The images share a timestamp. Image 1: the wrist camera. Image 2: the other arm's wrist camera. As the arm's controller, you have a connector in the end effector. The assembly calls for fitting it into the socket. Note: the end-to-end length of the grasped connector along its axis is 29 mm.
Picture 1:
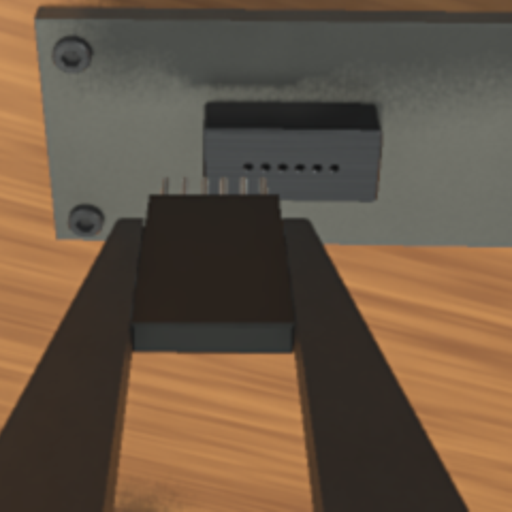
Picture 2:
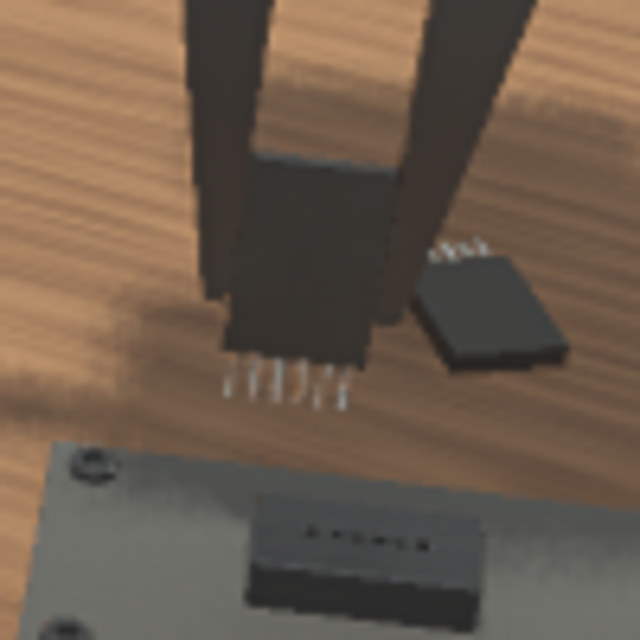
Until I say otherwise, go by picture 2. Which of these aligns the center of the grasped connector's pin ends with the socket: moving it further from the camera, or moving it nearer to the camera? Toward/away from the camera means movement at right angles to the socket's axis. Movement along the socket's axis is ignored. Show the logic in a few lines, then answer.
Picture 2: tip at (285, 401), socket at (367, 538)
Picture 1: tip at (214, 180), socket at (291, 168)
Let g be the gap along the axis, d the offset away from picture 2's camera, and s the offset to the right in picture 2
s ≈ -11.8 mm
In picture 2 it looks 13.6 mm out along the axis: 0.8 g + 0.61 d + 0.02 s = 13.6
In picture 1 it looks 0.9 mm out along the axis: 0.68 g - 0.72 d + 0.13 s = 0.9
Solving: g = 11.6 mm, d = 7.5 mm
Final answer: Nearer
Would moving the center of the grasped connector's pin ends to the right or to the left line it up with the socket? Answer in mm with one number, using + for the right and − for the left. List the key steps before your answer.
Tip at (285, 401), socket at (367, 538)
Gap along the axis ≈ 11.6 mm
Pushed straight in, it lands at (273, 482)
Its miss has a component of 102.9 px to the left
Scale that way ≈ 8.75 px/mm
Offset = 102.9 / 8.75 = 11.8 mm
Final answer: 11.8
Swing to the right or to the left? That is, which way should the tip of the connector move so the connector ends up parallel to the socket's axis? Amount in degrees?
0 degrees
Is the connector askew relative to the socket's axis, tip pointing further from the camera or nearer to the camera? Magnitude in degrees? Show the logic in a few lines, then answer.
Tip at (285, 401)
20 mm back along its center line: (312, 236)
If it were straight, that would be at (308, 252)
The difference has a component of 19.0 px further from the camera
At about 4.73 px/mm, that's 19.0 / 4.73 = 4.0 mm
Its rear end leans asin(4.0 / 20) = 12° that way, so its tip points nearer to the camera
Final answer: 12 degrees nearer
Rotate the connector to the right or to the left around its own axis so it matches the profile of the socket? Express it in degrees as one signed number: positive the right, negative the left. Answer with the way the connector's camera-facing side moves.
0
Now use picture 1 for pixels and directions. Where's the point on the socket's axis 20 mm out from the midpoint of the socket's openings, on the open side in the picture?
(300, 280)
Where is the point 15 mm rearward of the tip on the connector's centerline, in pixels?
(213, 253)
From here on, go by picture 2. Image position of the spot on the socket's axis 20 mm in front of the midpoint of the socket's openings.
(394, 394)
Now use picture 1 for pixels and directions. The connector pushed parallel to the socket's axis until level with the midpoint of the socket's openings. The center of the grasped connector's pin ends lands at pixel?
(216, 121)
